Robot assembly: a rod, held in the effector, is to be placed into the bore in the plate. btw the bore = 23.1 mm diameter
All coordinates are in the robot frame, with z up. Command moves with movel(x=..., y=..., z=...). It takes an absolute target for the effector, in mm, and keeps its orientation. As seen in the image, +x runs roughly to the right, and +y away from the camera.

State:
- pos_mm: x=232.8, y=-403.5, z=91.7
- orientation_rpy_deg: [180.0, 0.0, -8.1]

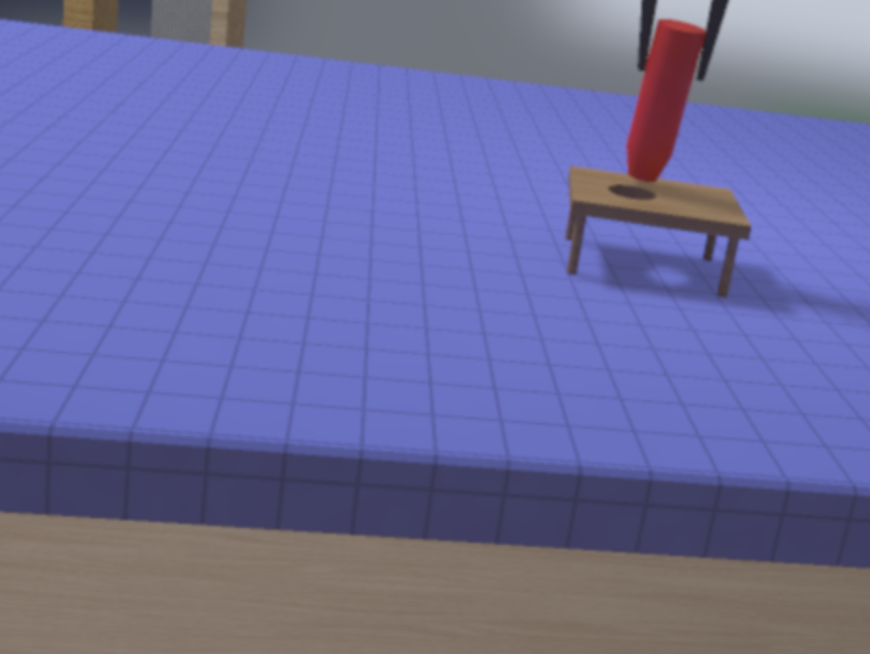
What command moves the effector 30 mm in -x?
movel(x=202.8, y=-403.5, z=91.7)
